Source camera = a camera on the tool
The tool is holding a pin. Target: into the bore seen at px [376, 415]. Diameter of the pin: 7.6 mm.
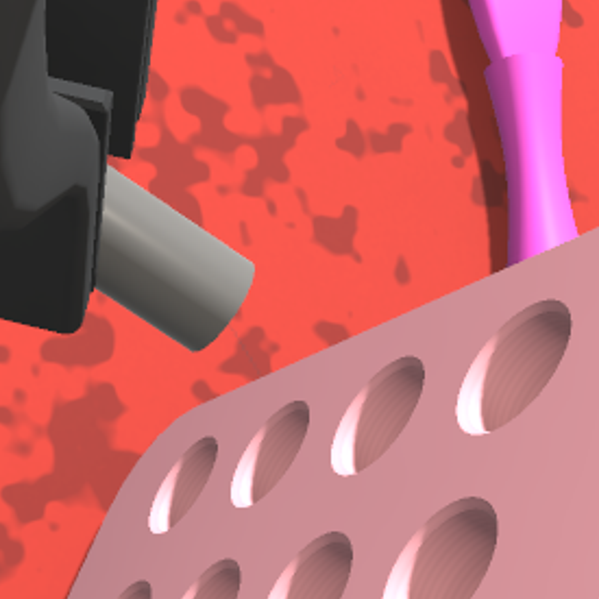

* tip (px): (221, 306)
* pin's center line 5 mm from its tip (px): (163, 268)
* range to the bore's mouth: 11.0 cm
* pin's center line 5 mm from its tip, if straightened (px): (164, 268)
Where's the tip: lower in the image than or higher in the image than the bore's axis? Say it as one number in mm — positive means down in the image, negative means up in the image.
-0.3
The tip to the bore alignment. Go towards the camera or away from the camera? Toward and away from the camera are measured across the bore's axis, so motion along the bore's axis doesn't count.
towards
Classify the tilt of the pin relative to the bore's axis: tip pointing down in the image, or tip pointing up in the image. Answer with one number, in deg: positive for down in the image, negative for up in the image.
0
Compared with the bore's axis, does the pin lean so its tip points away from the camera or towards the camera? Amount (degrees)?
0°
